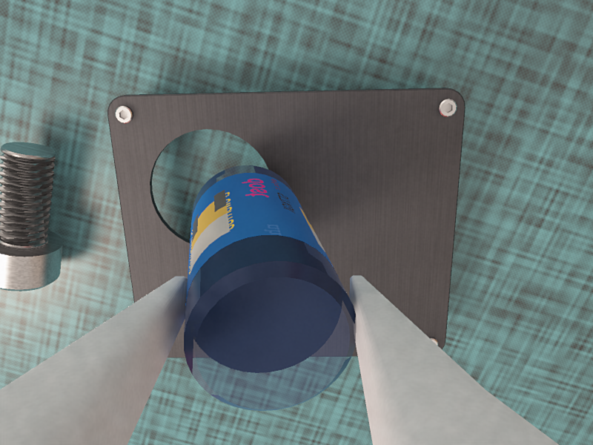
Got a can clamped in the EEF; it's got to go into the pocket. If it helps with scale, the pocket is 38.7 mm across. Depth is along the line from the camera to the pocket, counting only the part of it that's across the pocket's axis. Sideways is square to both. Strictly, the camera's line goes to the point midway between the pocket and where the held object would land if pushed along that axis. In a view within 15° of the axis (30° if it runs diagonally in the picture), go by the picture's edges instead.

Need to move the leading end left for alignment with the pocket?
yes
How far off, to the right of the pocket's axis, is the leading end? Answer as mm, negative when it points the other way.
12
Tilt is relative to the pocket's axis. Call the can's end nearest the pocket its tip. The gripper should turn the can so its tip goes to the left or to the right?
So the tip goes to the right.
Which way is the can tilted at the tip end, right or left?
Left
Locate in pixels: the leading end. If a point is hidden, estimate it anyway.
(246, 214)
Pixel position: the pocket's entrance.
(211, 191)
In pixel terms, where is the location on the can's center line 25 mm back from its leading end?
(253, 249)
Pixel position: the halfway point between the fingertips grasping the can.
(269, 291)
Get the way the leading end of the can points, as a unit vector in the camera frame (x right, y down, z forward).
[-0.17, -0.36, 0.92]
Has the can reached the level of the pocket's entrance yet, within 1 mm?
no
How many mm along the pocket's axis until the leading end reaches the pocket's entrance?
10 mm
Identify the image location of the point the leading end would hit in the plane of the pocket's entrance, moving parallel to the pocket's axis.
(249, 204)
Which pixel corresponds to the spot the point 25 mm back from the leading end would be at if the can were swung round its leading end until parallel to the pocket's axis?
(234, 246)
